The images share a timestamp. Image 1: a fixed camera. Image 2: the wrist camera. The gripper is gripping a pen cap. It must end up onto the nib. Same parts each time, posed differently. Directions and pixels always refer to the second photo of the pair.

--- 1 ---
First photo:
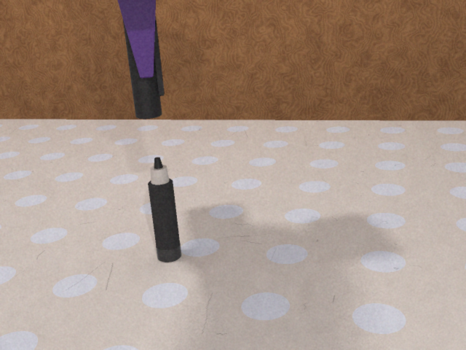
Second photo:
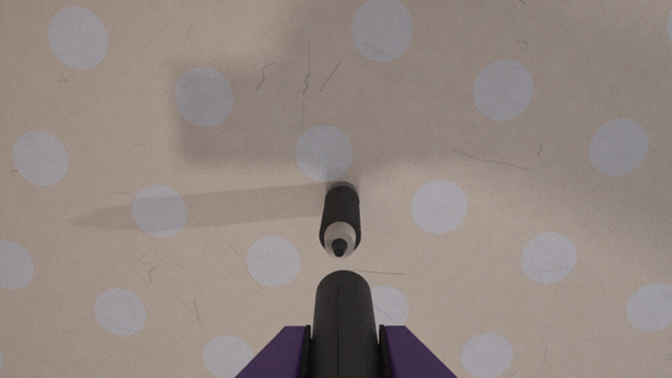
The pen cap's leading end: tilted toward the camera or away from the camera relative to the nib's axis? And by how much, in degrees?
0°
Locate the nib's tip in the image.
(339, 252)
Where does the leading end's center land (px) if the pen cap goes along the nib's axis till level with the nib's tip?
(344, 257)
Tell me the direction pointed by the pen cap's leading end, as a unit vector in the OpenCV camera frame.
[0.00, -0.25, 0.97]

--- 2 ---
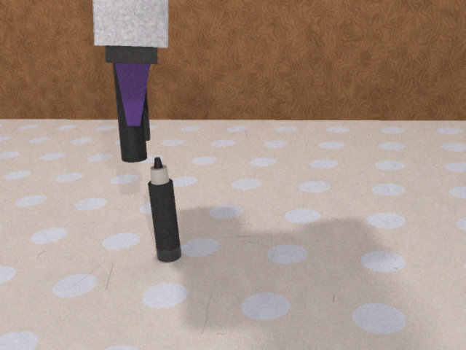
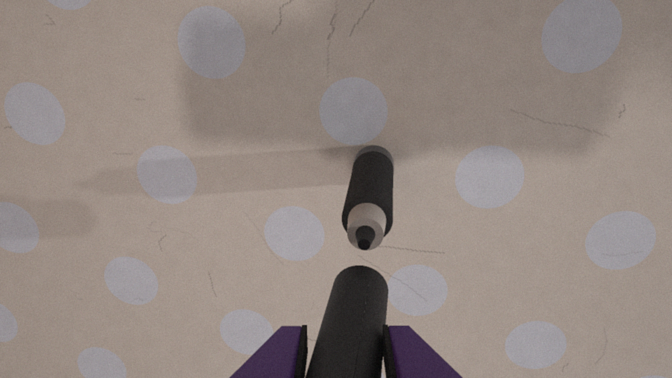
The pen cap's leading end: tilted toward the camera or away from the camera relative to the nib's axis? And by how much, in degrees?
Away, 3°
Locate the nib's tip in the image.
(364, 244)
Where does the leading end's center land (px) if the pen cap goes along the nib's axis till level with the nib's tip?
(360, 288)
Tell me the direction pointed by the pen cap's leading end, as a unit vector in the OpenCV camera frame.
[0.14, -0.32, 0.94]

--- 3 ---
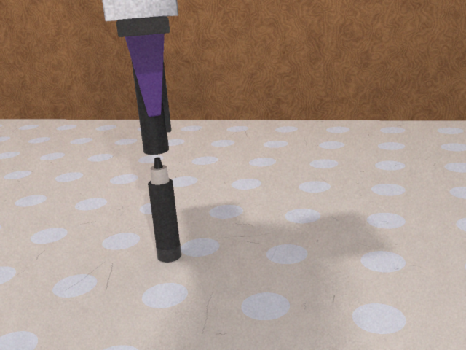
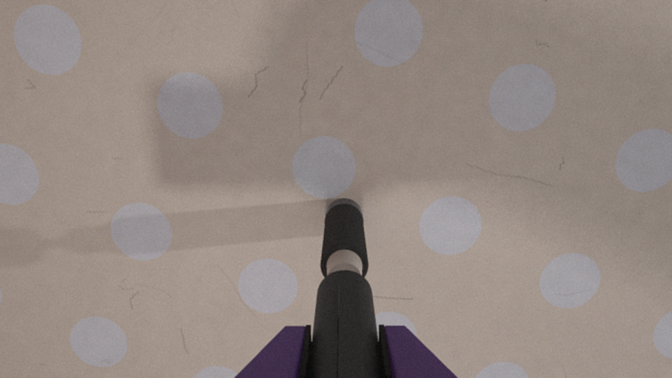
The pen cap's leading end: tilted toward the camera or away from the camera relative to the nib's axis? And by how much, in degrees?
0°
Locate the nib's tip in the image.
(344, 287)
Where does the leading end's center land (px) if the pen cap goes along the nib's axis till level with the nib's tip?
(344, 287)
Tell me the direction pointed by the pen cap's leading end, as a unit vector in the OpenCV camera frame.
[0.01, -0.26, 0.97]

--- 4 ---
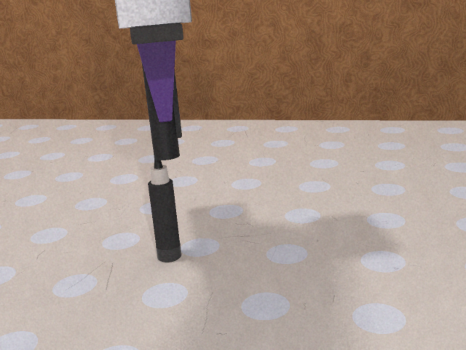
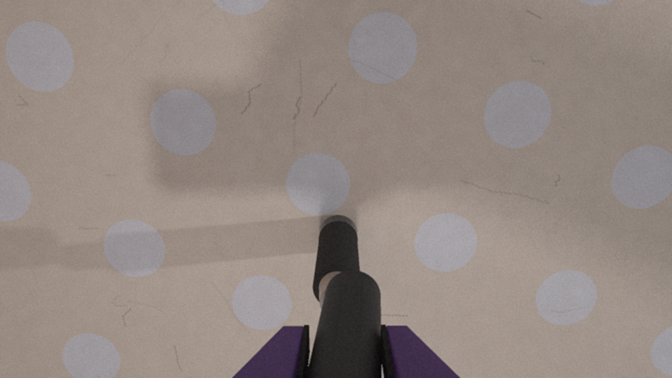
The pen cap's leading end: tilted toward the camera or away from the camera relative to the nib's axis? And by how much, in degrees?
0°
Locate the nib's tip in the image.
(336, 312)
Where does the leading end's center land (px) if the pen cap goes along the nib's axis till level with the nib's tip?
(352, 293)
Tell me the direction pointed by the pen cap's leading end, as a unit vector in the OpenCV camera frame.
[0.08, -0.25, 0.96]

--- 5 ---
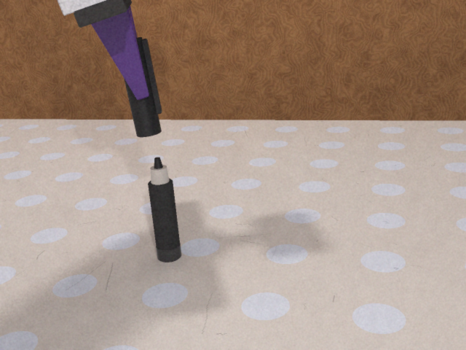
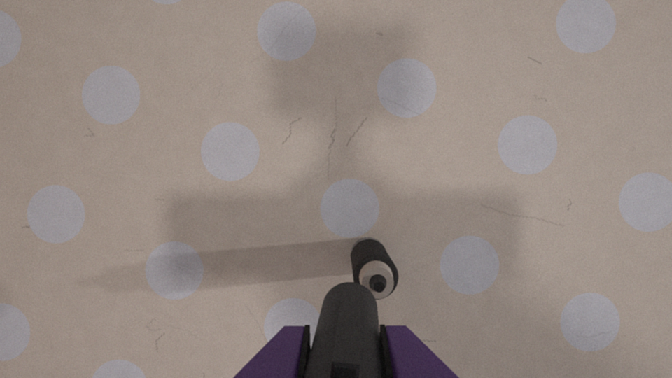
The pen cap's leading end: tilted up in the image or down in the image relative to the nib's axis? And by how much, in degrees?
Up, 5°
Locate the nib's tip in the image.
(379, 287)
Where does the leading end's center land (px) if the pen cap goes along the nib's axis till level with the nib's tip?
(349, 297)
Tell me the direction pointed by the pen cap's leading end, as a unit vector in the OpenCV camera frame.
[0.06, -0.10, 0.99]

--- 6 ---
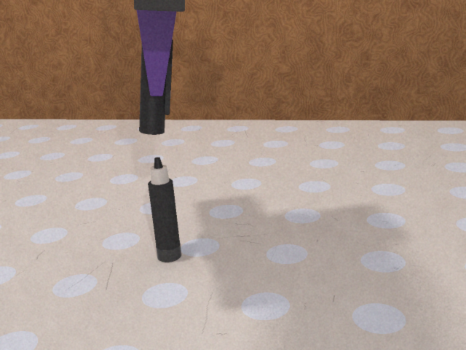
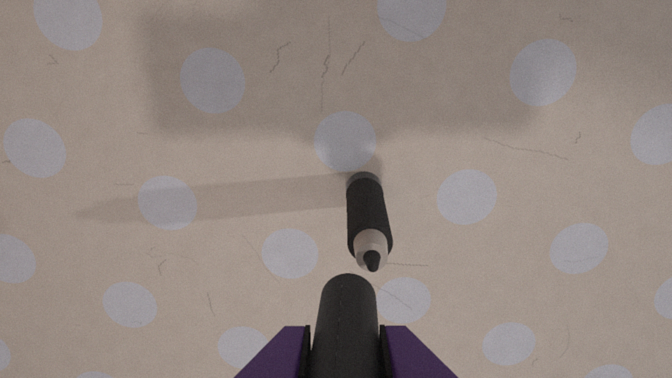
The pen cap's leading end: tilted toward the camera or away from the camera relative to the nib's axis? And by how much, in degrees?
Away, 9°
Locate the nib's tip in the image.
(372, 267)
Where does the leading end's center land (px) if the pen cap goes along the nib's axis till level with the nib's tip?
(347, 271)
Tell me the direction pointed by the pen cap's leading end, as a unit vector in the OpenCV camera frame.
[0.04, -0.21, 0.98]
